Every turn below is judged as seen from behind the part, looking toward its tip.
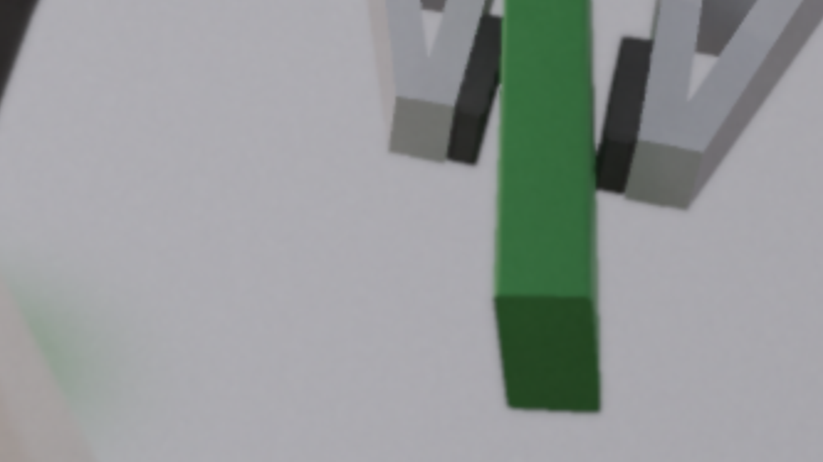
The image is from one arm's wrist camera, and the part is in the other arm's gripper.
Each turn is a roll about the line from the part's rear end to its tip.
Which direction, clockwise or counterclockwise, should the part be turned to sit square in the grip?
counterclockwise
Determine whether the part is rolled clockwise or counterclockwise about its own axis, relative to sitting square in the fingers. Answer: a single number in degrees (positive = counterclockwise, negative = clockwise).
-11
